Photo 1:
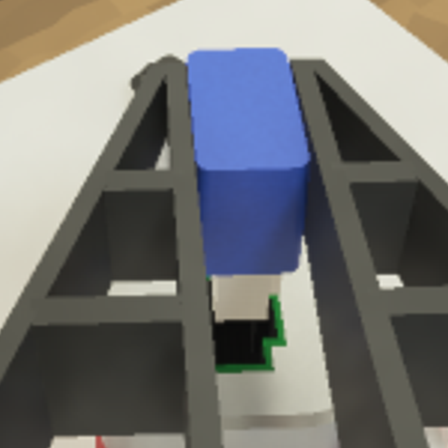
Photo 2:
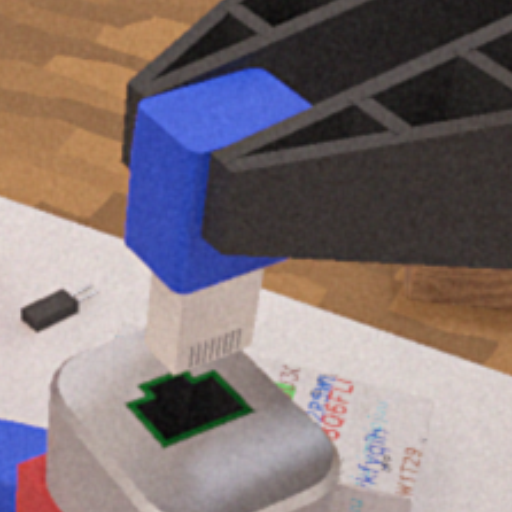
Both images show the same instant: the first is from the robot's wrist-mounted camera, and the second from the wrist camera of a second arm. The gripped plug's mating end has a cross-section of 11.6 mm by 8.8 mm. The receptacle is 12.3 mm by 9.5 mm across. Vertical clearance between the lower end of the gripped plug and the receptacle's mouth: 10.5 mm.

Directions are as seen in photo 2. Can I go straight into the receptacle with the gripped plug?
Yes. It's lined up and straight, so slide it straight in.

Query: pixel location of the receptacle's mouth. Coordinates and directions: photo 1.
(233, 319)

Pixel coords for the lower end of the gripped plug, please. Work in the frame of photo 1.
(235, 277)

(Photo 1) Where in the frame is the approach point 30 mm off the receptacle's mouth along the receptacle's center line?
(240, 187)

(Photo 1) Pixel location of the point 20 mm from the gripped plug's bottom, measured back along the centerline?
(240, 184)

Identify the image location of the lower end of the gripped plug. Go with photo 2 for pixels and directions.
(197, 346)

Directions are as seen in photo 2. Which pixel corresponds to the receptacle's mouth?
(189, 407)

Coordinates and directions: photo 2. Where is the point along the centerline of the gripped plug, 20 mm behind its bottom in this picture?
(214, 215)

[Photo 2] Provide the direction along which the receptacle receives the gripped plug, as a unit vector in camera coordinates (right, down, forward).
[-0.02, 0.77, 0.64]

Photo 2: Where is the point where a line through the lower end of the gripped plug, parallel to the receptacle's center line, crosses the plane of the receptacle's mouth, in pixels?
(189, 407)

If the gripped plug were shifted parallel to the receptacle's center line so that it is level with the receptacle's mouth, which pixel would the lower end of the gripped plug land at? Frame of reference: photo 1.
(233, 319)
